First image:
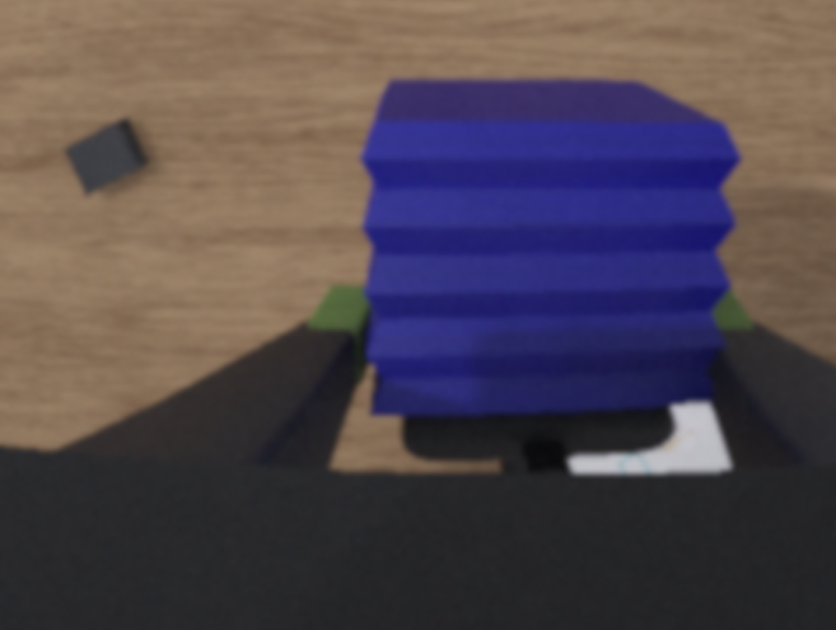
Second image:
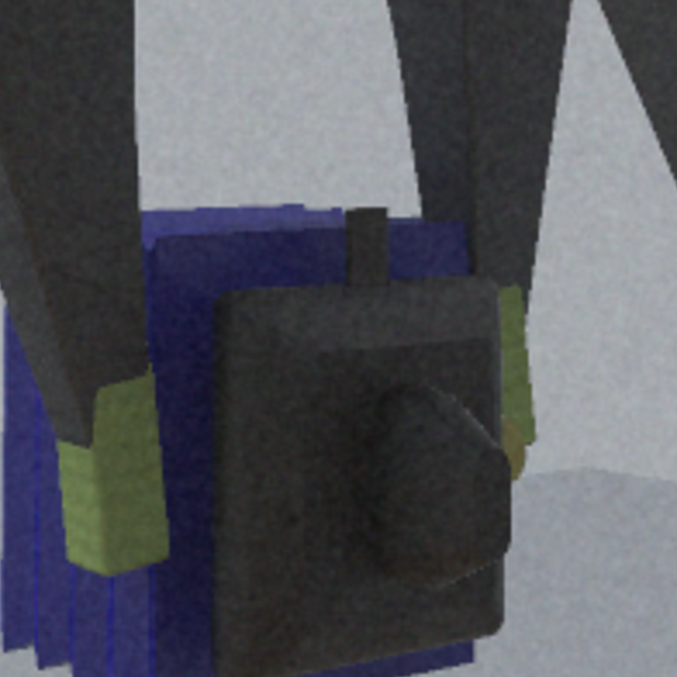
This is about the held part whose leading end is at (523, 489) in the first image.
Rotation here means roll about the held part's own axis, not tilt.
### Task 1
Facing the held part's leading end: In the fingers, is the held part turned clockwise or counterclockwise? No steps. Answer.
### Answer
clockwise
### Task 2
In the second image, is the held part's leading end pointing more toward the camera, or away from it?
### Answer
toward
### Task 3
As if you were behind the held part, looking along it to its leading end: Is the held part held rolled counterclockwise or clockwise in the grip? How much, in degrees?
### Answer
6.8° counterclockwise
